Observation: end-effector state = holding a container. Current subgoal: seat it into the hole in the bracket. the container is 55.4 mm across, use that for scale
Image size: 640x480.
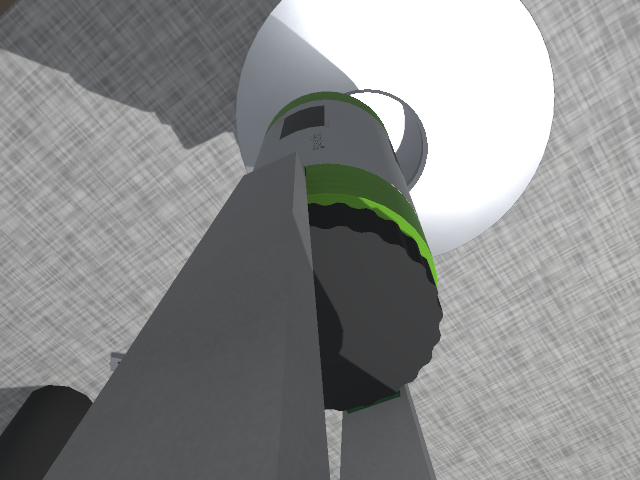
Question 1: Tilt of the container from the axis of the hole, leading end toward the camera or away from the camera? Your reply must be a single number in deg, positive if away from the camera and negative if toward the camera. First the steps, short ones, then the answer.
Leading end at (326, 155)
50 mm back along its center line: (327, 201)
If it were straight, that would be at (325, 197)
The difference has a component of 4.5 px away from the camera
At about 2.67 px/mm, that's 4.5 / 2.67 = 1.7 mm
Its tail end leans asin(1.7 / 50) = 2° that way, so its leading end points toward the camera
So: -2
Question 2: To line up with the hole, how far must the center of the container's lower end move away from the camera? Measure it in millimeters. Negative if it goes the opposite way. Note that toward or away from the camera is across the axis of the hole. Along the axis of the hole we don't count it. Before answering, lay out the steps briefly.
Leading end at (326, 155), hole at (365, 152)
Gap along the axis ≈ 32.9 mm
Pushed straight in, it lands at (327, 135)
Its miss has a component of 20.9 px toward the camera
Scale that way ≈ 1.99 px/mm
Offset = 20.9 / 1.99 = 10.5 mm
So: +10.5
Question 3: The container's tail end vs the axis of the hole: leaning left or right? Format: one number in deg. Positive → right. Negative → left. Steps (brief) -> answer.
Leading end at (326, 155)
50 mm back along its center line: (327, 201)
If it were straight, that would be at (325, 197)
The difference has a component of 1.6 px right
At about 2.86 px/mm, that's 1.6 / 2.86 = 0.6 mm
Its tail end leans asin(0.6 / 50) = 1° that way, so its leading end points left
So: +1
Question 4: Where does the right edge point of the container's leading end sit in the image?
(385, 149)
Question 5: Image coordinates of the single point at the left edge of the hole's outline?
(307, 158)
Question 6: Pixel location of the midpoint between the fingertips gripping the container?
(326, 266)
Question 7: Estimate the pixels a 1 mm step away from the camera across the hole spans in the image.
2.0
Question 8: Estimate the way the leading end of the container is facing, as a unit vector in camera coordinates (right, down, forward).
[0.00, -0.47, 0.88]
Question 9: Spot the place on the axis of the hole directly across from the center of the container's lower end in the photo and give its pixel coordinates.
(369, 174)
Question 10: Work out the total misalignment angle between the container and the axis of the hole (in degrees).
2°
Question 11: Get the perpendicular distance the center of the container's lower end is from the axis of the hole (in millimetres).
20.6 mm
